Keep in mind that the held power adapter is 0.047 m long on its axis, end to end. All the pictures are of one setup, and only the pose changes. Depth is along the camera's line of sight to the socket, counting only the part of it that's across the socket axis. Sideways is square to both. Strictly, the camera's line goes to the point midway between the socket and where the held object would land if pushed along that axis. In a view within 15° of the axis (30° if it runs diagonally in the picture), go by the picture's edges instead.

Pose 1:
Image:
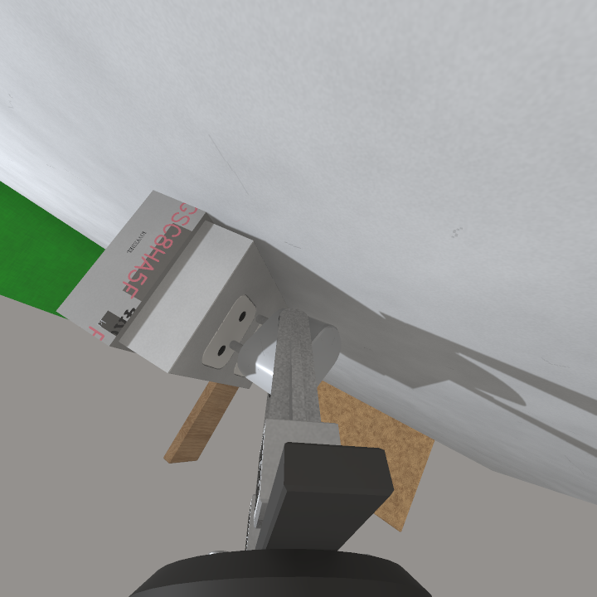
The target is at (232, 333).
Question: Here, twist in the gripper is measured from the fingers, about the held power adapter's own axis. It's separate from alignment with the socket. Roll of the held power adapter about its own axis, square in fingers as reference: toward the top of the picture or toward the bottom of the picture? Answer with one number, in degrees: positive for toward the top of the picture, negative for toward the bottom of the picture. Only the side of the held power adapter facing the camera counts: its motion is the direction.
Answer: -20
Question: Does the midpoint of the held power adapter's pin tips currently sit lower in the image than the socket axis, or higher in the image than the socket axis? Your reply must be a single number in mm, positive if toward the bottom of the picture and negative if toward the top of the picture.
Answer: -4
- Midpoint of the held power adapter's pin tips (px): (245, 330)

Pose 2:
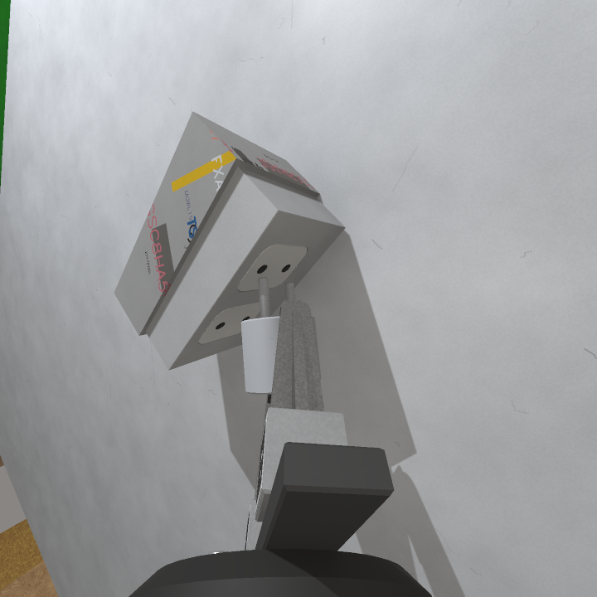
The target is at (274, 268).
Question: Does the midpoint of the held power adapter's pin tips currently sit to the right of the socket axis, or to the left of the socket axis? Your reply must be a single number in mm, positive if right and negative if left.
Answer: -3
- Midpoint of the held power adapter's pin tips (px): (276, 280)

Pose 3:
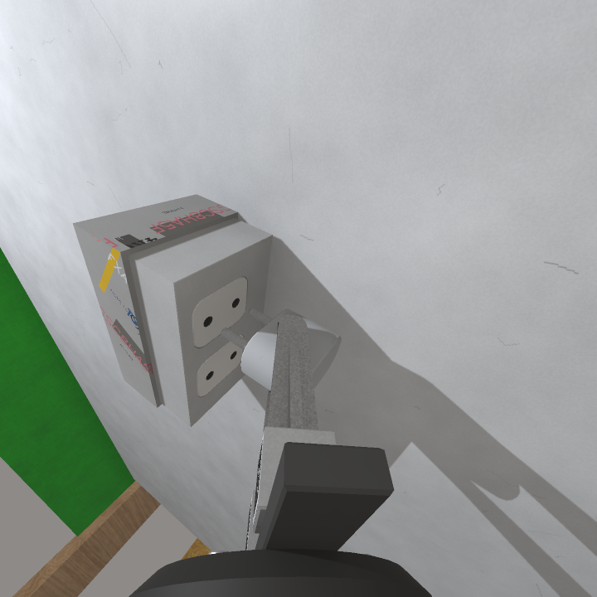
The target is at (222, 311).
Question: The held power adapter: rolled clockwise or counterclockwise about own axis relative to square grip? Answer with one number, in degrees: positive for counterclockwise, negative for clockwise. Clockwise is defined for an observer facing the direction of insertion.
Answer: 0
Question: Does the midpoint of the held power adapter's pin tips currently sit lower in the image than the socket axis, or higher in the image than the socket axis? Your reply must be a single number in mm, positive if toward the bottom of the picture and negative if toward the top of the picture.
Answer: 0
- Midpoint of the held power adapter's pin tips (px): (237, 320)

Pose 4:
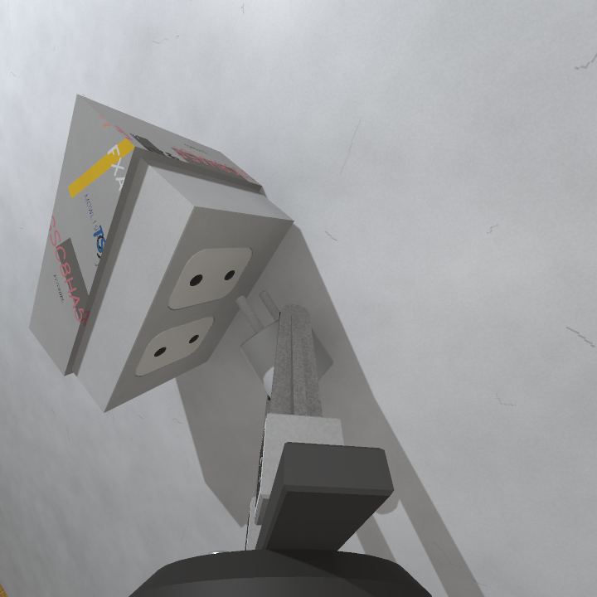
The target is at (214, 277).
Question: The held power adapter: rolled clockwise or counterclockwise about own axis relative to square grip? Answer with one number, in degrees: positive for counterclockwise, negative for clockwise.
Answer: -26
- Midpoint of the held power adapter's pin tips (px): (251, 294)

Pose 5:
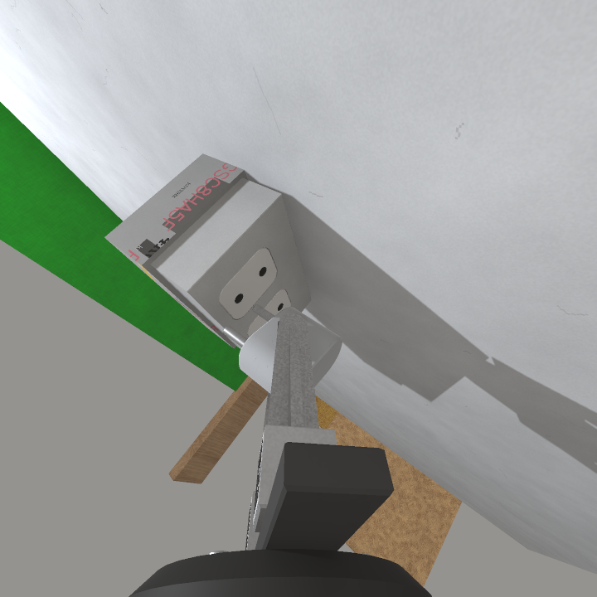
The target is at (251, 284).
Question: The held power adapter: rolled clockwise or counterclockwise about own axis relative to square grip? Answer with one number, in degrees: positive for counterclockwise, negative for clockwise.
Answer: 8
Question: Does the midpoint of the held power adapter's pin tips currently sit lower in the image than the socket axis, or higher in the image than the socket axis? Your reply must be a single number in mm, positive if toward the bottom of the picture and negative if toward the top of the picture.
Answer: 16
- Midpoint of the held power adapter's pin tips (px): (241, 318)

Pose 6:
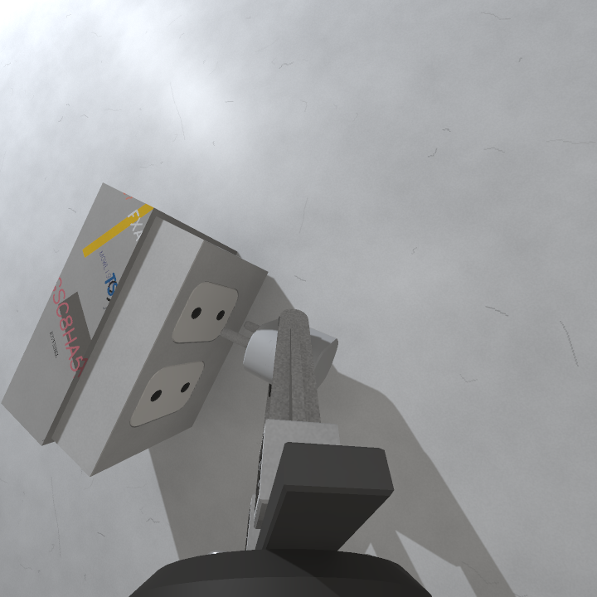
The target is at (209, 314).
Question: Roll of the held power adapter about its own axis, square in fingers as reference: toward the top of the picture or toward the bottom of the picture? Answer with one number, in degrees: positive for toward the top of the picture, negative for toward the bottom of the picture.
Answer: 25
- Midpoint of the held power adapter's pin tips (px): (235, 327)

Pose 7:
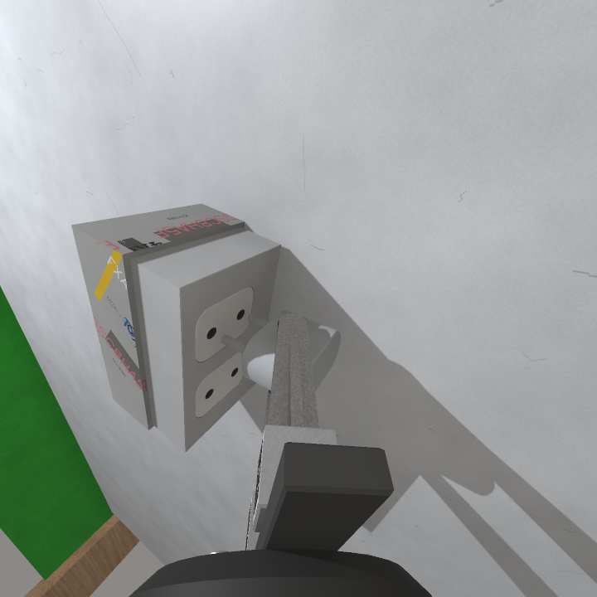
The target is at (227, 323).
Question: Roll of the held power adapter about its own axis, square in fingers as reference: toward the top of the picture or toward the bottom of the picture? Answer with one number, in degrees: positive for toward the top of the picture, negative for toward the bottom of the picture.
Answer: -1
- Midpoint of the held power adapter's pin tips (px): (237, 327)
